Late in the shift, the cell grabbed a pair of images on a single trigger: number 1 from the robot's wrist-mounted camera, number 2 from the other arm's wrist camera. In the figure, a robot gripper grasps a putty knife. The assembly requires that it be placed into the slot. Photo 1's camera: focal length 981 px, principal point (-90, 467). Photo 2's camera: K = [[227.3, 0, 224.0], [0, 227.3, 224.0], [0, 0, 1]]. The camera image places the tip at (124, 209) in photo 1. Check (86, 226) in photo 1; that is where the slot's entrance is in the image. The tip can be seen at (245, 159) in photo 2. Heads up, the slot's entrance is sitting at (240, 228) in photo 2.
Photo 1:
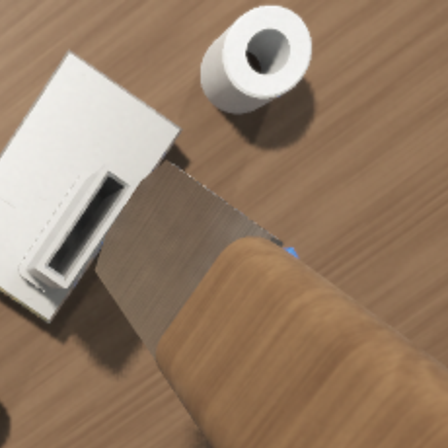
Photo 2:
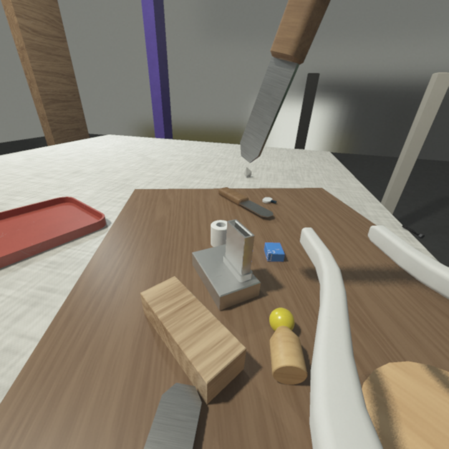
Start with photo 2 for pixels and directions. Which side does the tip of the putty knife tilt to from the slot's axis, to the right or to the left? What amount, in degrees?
left, 17°

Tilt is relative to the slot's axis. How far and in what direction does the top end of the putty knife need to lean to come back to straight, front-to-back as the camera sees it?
3° away from the camera
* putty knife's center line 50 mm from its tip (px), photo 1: (196, 284)
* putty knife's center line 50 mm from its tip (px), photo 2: (274, 85)
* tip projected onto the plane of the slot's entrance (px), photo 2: (240, 228)
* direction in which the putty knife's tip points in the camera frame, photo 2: [-0.32, 0.79, 0.53]

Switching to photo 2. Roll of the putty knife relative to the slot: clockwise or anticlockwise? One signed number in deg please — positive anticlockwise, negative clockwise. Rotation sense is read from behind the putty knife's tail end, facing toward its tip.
4
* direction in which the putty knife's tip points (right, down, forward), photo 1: [-0.03, -0.46, 0.89]
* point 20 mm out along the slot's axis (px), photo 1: (97, 221)
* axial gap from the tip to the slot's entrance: 59.5 mm
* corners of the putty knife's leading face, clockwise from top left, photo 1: (140, 181), (144, 183), (110, 237), (105, 234)
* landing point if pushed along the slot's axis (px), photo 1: (86, 226)

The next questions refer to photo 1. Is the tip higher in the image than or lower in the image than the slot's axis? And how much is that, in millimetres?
higher, 0.1 mm
